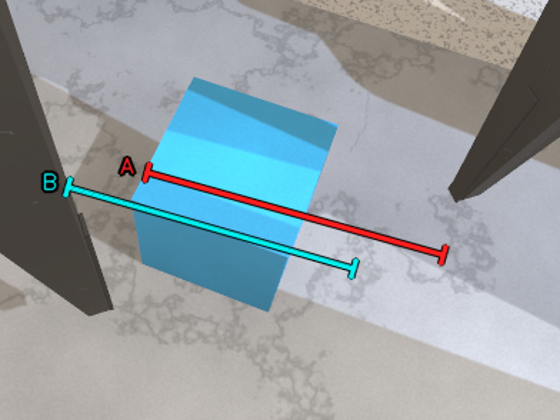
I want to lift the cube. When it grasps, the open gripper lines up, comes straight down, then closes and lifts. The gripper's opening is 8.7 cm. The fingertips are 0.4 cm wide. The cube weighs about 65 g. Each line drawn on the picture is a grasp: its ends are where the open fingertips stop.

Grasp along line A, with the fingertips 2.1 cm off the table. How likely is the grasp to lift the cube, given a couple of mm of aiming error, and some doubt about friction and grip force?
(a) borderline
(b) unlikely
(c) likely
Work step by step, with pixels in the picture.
Open fingertips: (147, 172) and (443, 255)
Way in: clear.
The fingers overlap it by 2.1 cm from their tips.
Width at the pads: 4.1 cm
Once gripped, the pads press on it about 5° from head-on.
Weight: about 65 g
Center of mass: (232, 199), 0.1 cm horizontally from the middle of where it's gripped
The pads can hold that.
Answer: c
